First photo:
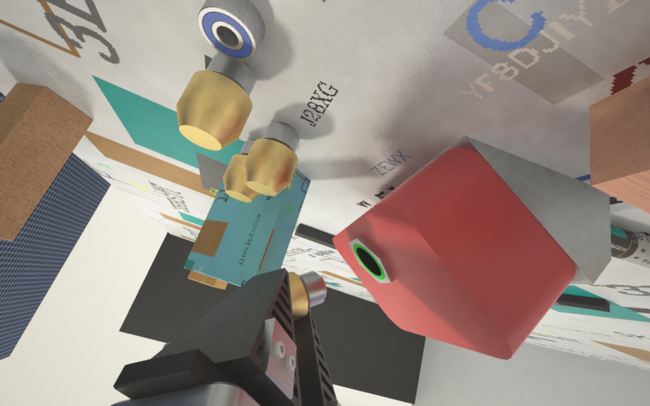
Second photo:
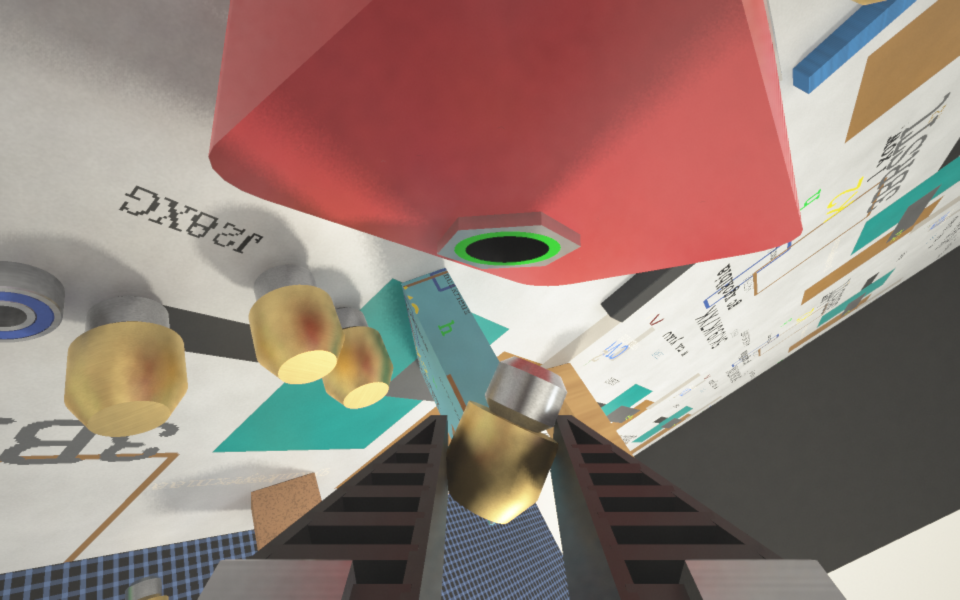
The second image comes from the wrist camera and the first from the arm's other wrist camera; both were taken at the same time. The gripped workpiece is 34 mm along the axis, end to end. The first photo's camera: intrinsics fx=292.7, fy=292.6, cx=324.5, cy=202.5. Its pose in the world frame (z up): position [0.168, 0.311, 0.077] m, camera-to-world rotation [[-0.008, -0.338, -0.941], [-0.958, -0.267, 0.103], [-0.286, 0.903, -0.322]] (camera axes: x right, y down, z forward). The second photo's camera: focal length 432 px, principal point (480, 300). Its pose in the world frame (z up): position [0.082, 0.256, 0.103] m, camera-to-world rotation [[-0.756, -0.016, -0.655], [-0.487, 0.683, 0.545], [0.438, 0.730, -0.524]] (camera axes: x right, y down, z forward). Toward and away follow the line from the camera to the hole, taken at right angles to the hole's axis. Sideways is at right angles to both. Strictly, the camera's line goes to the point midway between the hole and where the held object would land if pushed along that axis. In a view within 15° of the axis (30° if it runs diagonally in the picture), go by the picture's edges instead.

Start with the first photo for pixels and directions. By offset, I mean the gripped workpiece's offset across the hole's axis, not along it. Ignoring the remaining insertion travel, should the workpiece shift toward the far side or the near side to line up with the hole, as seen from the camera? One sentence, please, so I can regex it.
It should shift toward the near side.
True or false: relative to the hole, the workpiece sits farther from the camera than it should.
True
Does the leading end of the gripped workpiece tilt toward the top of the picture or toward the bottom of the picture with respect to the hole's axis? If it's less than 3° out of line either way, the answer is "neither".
Down
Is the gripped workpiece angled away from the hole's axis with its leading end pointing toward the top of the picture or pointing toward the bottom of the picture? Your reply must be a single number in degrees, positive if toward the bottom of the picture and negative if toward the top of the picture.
17.4
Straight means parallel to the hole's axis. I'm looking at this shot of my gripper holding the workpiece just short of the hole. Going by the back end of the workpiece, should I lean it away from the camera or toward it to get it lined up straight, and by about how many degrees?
Away from the camera, 17.4°
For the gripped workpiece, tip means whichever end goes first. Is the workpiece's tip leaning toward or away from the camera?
It's leaning away from the camera.
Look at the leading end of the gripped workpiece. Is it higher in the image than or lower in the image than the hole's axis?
Higher
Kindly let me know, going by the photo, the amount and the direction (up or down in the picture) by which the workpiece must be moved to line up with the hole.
Down, 6.5 mm
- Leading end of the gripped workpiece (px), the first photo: (320, 285)
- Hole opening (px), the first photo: (368, 261)
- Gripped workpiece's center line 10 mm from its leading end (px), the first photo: (304, 291)
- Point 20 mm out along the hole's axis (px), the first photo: (339, 286)
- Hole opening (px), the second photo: (507, 250)
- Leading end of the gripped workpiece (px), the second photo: (536, 367)
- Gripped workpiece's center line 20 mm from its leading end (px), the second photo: (503, 445)
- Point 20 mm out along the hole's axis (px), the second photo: (508, 342)
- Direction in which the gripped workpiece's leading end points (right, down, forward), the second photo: [0.41, -0.90, 0.16]
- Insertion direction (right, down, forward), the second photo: [0.00, -0.98, 0.20]
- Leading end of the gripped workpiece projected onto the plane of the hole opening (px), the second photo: (534, 271)
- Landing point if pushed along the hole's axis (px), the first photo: (353, 258)
